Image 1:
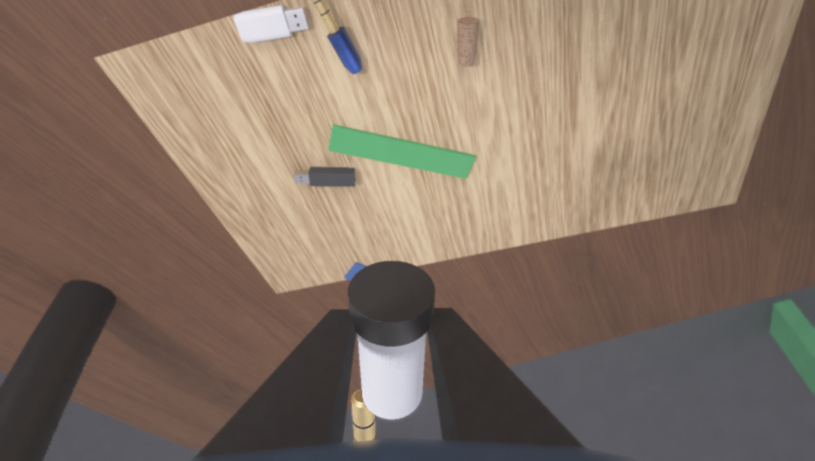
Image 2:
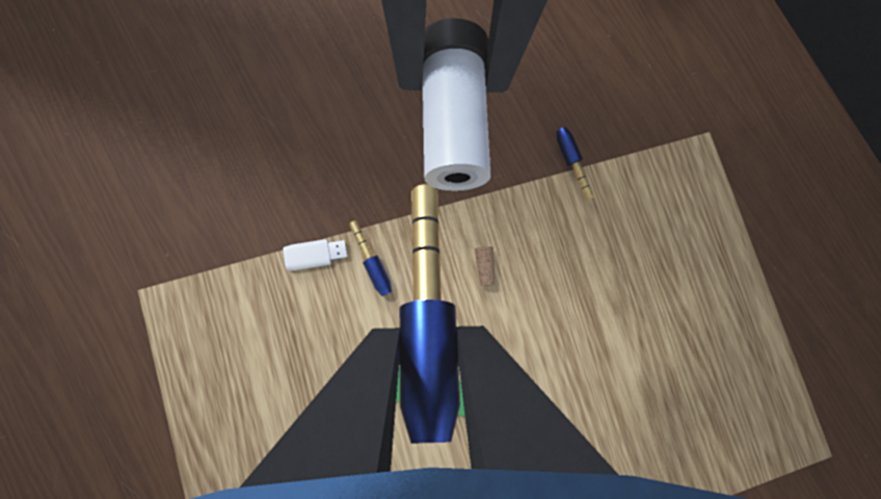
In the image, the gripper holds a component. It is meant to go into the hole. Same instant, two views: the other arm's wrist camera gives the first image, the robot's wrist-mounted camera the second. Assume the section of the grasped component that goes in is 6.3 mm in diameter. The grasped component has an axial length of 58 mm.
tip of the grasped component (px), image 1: (362, 395)
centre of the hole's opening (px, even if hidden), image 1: (392, 391)
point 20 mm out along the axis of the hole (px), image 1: (392, 429)
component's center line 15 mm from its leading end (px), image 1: (364, 430)
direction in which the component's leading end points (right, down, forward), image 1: [0.01, -0.87, -0.50]
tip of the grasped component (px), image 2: (424, 188)
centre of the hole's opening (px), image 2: (457, 178)
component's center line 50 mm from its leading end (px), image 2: (430, 402)
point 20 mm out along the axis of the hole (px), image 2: (460, 256)
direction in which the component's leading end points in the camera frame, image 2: [-0.04, -0.92, 0.38]
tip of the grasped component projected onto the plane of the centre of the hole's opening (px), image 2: (424, 178)
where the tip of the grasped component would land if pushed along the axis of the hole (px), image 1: (362, 390)

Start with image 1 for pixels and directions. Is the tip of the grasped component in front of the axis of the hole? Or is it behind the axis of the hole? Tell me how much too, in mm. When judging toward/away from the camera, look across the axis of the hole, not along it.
behind, 1.0 mm

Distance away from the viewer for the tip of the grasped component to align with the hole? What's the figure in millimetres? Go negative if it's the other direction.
-1.0

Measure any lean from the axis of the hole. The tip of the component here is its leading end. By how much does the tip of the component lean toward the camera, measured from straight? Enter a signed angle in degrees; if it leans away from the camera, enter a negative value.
-7°

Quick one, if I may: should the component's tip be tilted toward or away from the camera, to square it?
Toward

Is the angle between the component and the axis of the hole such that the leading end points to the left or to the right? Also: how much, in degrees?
0 deg

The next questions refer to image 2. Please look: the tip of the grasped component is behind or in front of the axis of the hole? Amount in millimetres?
in front, 0.3 mm
